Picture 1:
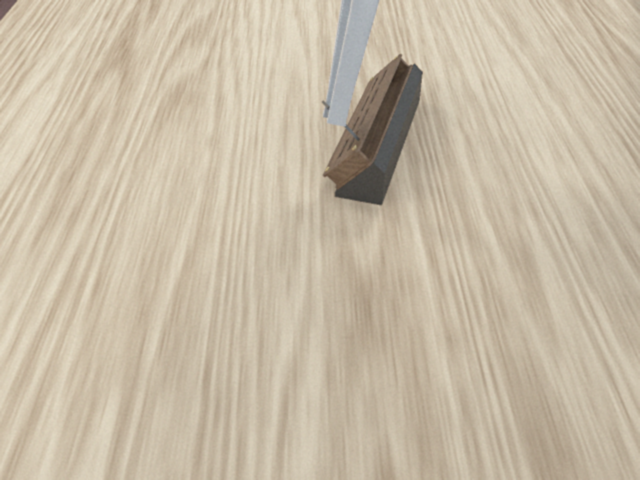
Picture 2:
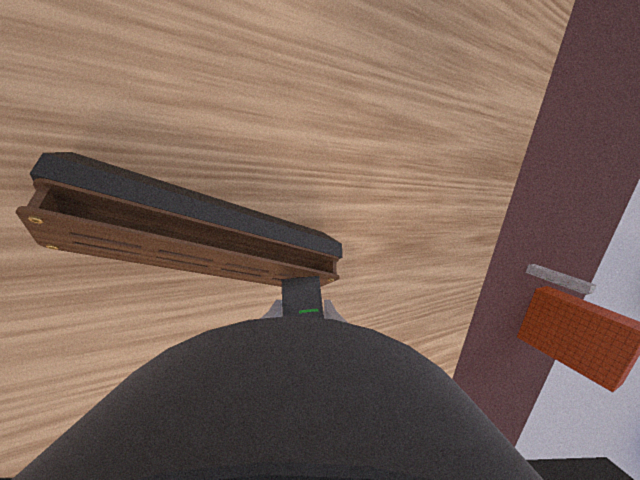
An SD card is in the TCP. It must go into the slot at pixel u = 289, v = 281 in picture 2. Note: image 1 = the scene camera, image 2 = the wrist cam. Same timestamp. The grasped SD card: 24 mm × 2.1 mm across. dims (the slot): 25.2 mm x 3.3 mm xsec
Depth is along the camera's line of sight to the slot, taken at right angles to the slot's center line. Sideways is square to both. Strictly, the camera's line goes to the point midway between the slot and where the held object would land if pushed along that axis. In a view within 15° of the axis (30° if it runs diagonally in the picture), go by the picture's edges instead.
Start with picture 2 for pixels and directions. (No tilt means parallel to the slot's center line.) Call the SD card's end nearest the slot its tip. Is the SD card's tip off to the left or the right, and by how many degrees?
The left, 5°
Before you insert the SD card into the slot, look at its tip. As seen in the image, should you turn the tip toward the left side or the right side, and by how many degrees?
The right side, 5 degrees
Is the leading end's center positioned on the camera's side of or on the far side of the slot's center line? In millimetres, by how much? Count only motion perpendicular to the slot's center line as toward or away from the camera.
12.8 mm to the camera's side
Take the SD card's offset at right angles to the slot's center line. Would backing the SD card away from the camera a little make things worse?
No
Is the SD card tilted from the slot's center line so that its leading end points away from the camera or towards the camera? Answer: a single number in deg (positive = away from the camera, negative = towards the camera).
+3
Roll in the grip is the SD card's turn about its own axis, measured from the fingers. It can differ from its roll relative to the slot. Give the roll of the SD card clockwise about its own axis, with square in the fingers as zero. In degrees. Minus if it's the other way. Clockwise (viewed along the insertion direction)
0
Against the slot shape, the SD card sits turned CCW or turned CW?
CCW
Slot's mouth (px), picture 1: (343, 148)
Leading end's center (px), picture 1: (355, 136)
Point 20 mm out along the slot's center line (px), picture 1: (323, 129)
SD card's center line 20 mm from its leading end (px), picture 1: (336, 116)
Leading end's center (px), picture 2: (300, 277)
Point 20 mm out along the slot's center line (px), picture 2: (288, 311)
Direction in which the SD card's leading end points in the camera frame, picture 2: [-0.11, -0.87, 0.48]
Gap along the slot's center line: 1.3 mm
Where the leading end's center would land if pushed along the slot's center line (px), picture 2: (300, 275)
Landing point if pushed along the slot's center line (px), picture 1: (356, 137)
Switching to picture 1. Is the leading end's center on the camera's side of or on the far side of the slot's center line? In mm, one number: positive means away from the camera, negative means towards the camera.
-8.1
